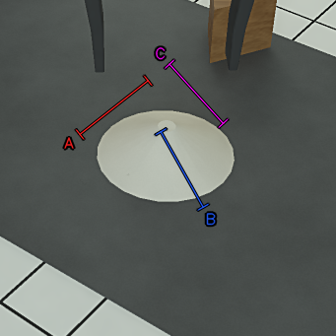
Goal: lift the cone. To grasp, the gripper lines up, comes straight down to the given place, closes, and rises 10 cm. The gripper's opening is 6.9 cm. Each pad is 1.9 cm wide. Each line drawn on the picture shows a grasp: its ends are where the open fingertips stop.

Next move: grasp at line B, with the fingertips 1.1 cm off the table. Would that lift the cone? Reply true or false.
false
